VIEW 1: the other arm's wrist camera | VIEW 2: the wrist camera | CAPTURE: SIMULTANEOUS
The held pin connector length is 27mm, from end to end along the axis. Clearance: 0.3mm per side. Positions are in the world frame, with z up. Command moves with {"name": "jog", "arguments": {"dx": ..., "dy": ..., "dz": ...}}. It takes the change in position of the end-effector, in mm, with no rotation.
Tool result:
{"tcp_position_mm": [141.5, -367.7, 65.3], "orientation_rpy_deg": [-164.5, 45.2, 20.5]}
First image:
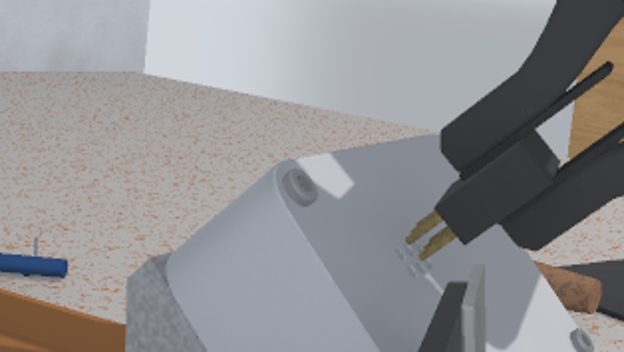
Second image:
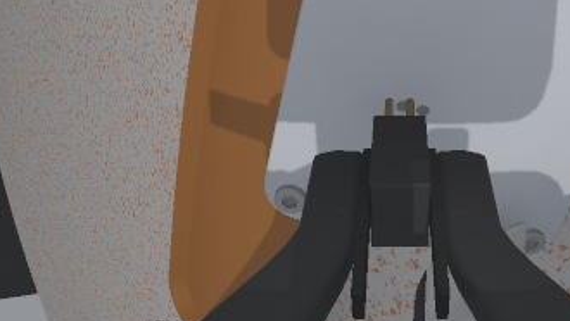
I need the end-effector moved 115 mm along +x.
{"name": "jog", "arguments": {"dx": 115.0, "dy": 0.0, "dz": 0.0}}
